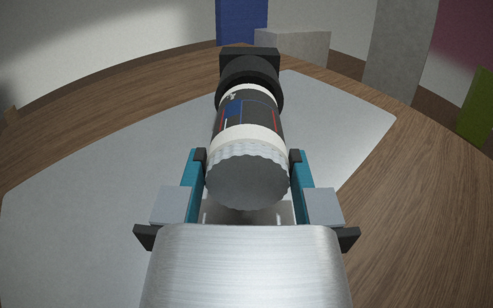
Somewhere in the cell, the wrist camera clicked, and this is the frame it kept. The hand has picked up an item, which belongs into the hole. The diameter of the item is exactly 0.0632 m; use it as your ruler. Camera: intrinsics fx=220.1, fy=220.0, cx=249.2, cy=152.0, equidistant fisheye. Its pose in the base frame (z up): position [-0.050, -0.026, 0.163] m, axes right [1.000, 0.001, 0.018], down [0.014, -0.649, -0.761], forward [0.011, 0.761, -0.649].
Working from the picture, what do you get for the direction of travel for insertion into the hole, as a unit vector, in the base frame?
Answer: [0.00, 1.00, 0.00]
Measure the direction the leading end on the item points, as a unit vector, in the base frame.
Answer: [0.00, 1.00, 0.00]
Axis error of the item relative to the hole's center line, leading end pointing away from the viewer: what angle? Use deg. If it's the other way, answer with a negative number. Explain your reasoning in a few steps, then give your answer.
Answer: If it were straight, the item would be seen about 29° from end-on
It's seen about 29° from end-on
Its tail end leans 29 - 29 = 0°
=> 0
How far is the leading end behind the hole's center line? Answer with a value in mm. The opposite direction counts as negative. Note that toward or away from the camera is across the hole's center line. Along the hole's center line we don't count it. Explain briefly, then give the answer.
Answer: Leading end at [248, 109], hole at [249, 102]
Gap along the axis ≈ 23.0 mm
Pushed straight in, it lands at [248, 100]
Its miss has a component of 2.8 px toward the viewer
Scale that way ≈ 0.75 px/mm
Offset = 2.8 / 0.75 = 3.7 mm
=> -3.7
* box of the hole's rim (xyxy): [220, 76, 277, 126]
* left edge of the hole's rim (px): [220, 102]
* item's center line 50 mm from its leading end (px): [247, 137]
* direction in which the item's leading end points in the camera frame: [0.00, -0.65, 0.76]
